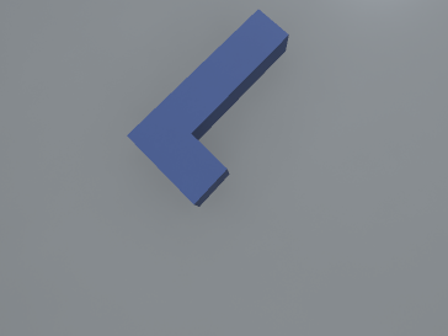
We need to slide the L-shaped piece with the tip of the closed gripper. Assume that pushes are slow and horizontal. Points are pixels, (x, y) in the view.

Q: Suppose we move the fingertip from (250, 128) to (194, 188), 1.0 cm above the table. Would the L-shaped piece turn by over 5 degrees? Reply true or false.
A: true
